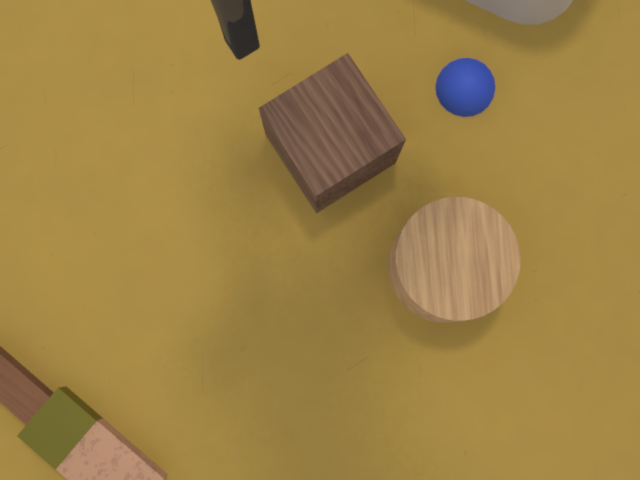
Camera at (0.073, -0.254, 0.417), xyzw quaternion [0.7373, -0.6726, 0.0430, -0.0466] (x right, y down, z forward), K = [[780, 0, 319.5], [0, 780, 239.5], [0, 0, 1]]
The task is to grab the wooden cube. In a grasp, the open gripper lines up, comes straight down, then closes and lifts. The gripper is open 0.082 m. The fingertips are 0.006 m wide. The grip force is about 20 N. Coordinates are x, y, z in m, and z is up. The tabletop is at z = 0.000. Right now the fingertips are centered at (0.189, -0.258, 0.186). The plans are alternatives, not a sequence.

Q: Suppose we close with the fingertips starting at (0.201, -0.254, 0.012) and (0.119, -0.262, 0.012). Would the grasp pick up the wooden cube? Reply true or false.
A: false

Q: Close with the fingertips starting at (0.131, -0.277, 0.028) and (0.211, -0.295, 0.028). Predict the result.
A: It slips out as the fingers close.

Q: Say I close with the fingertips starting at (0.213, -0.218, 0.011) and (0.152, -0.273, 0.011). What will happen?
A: It's held firmly, and lifts cleanly.

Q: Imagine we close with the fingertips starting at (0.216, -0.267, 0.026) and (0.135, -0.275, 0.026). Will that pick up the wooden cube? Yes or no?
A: No

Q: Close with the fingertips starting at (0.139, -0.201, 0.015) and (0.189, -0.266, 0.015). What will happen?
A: A finger hits the wooden cube on the way in.

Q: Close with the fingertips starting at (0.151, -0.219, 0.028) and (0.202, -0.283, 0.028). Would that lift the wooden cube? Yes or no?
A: Yes

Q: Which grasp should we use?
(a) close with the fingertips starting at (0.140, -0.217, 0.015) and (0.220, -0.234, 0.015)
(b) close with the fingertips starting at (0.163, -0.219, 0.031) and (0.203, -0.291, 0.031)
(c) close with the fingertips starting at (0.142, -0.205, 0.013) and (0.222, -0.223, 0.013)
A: (b)
